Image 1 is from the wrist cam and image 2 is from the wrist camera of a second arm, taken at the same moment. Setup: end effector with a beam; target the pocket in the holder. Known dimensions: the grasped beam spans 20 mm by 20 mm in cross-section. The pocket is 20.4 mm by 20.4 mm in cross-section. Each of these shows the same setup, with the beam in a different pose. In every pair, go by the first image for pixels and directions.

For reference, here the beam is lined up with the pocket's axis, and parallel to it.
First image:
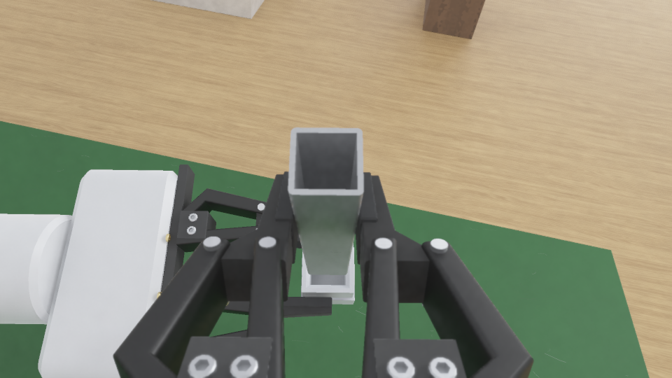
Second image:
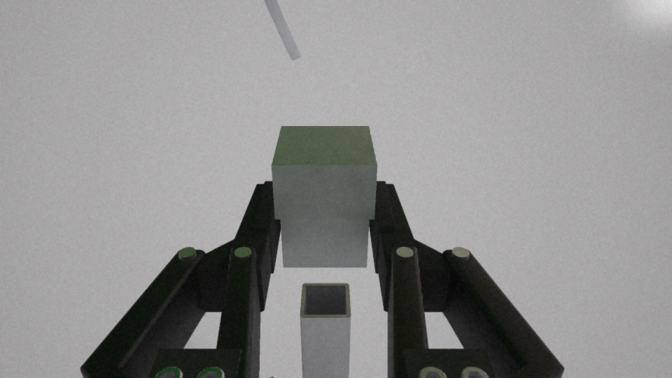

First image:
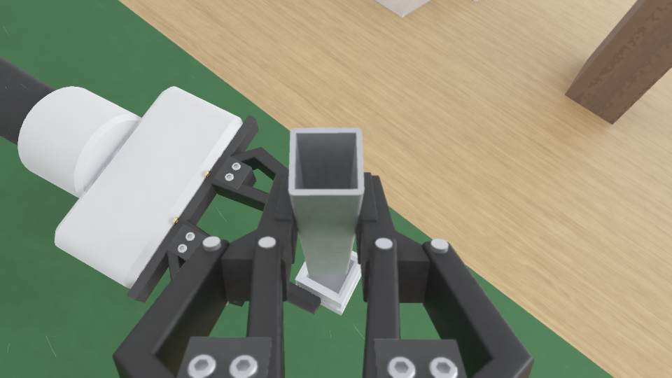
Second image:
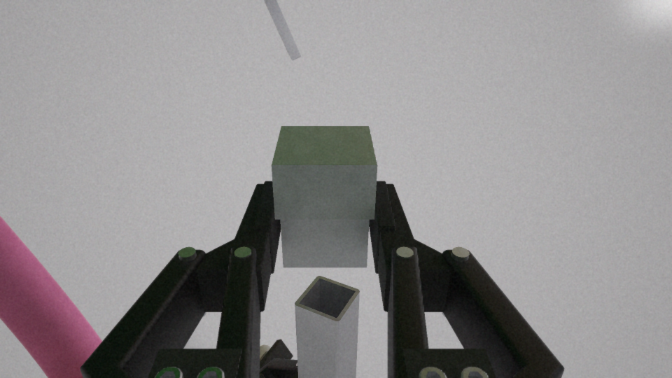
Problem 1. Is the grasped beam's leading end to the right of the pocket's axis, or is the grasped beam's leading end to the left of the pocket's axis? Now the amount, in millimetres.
1.5 mm left
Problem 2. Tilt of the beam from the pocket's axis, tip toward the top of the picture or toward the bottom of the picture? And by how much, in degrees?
0.0°
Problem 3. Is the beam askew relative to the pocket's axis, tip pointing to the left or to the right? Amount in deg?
0.0°
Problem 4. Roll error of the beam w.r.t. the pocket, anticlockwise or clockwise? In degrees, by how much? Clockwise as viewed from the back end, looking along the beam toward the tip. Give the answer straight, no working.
28.1° anticlockwise
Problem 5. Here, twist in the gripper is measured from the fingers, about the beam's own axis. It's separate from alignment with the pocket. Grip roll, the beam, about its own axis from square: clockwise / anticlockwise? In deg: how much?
0.9° anticlockwise
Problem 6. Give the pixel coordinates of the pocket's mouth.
(330, 268)

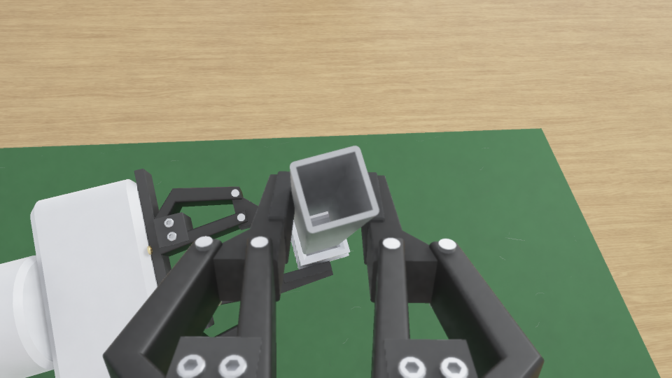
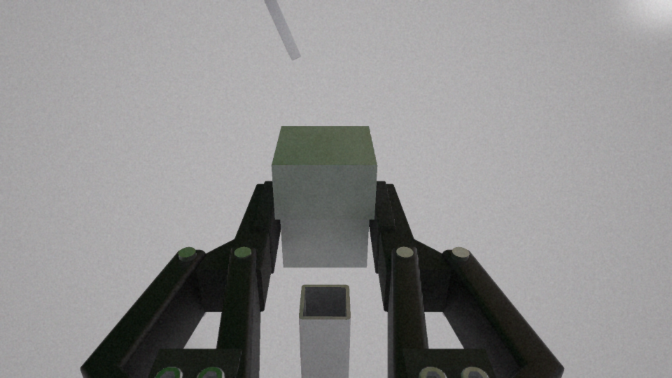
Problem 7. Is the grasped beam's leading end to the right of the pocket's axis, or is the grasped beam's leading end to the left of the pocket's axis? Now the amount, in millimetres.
2.6 mm left
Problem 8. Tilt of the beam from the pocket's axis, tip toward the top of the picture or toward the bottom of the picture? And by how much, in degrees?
0.1° up
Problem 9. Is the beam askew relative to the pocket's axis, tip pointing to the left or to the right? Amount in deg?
0.5° right
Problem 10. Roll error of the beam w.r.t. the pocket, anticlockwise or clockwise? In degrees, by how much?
0.5° anticlockwise
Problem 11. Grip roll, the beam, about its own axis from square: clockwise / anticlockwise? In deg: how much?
16.8° anticlockwise
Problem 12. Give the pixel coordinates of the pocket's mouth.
(319, 234)

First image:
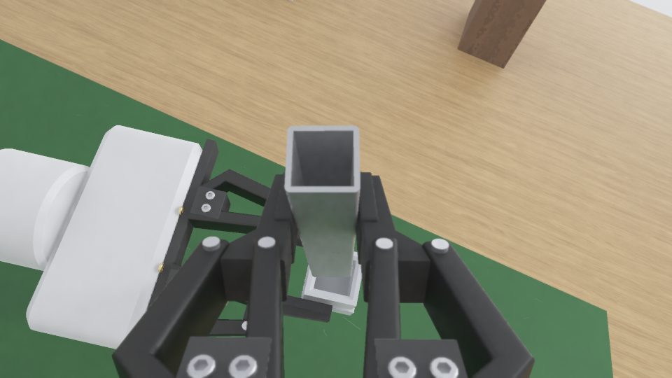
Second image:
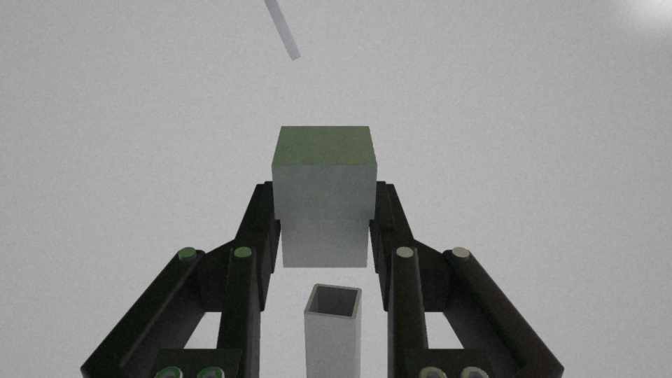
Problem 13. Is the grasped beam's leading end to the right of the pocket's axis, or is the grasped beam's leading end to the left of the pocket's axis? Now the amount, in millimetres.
4.0 mm left
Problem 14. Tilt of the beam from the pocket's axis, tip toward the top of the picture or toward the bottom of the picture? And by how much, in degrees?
1.9° down
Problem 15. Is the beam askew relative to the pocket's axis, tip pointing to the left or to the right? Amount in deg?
5.8° right
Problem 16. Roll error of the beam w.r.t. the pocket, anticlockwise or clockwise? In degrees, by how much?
11.4° anticlockwise
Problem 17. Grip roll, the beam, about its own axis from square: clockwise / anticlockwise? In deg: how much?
0.0°
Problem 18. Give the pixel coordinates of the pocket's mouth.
(335, 273)

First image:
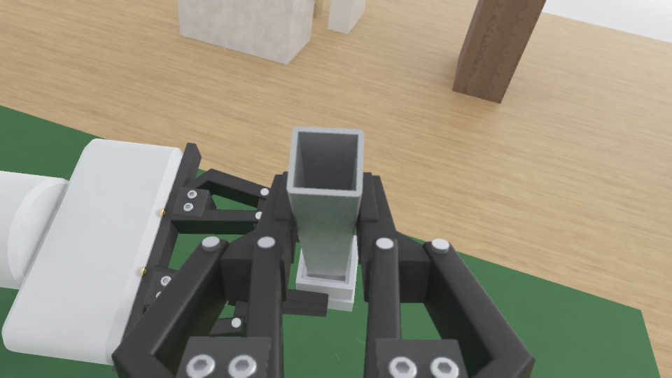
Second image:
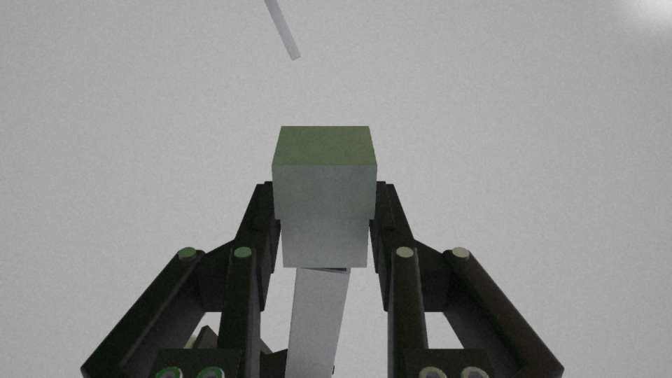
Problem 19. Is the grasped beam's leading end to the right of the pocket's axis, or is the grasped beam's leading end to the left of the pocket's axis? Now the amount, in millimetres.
0.0 mm
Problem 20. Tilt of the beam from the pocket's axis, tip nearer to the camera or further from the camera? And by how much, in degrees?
6.8° further
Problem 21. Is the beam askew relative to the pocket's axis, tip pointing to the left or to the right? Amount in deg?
0.3° right
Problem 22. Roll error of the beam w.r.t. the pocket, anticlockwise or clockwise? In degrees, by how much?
3.7° anticlockwise
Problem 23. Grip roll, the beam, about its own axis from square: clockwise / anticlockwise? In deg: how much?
2.8° clockwise
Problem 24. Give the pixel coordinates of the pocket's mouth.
(327, 258)

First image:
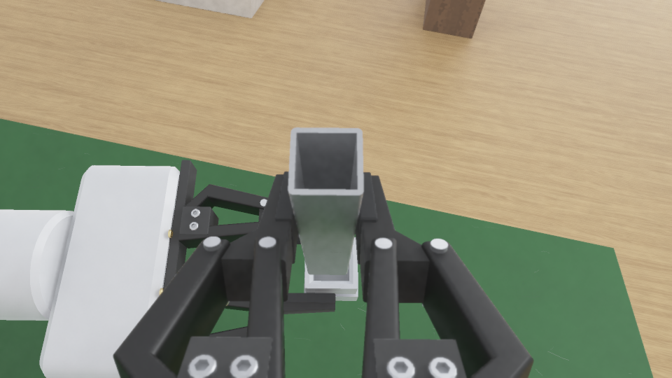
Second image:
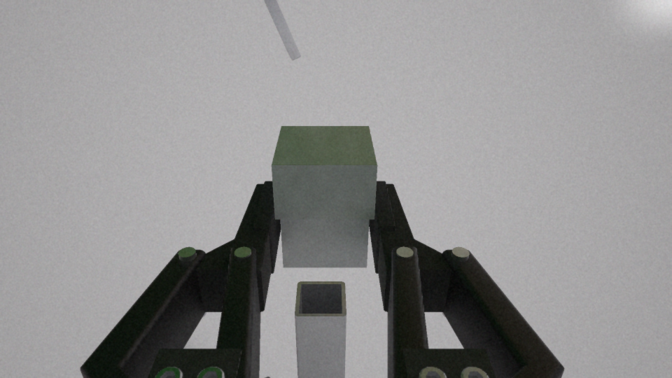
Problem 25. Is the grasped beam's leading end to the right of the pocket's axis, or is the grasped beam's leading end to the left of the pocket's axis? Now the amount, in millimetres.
2.0 mm left
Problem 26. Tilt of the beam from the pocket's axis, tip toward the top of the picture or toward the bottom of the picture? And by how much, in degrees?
0.0°
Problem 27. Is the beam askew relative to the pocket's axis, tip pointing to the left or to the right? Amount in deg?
0.0°
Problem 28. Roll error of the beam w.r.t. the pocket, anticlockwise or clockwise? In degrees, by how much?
0.0°
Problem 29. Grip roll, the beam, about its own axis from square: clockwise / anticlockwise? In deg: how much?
0.0°
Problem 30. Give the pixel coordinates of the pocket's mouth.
(331, 262)
